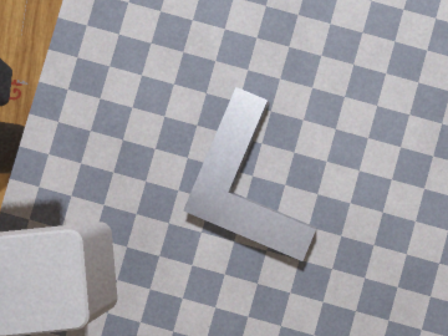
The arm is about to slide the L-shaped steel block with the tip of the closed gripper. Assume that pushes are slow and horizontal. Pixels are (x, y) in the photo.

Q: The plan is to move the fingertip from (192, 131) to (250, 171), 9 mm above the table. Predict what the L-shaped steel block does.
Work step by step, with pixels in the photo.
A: In the photo, it goes mostly right.
The center of mass is at (243, 184).
The push's line passes above the center of mass.
Pushing right, above the center of mass, turns it clockwise.
Answer: It slides, and turns clockwise by about 20° (seen from above).
